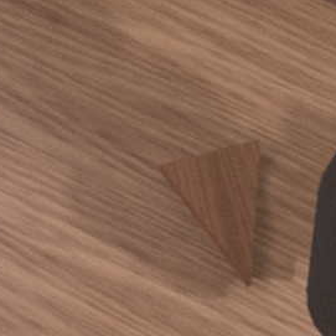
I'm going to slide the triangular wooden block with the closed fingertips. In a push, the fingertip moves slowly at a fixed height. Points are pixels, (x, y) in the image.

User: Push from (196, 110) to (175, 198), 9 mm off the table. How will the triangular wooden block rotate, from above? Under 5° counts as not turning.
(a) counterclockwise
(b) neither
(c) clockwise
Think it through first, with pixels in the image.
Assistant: In the image, it goes mostly down.
The center of mass is at (222, 197).
The push's line passes left of the center of mass.
Pushing down, left of the center of mass, turns it counterclockwise.
Answer: a
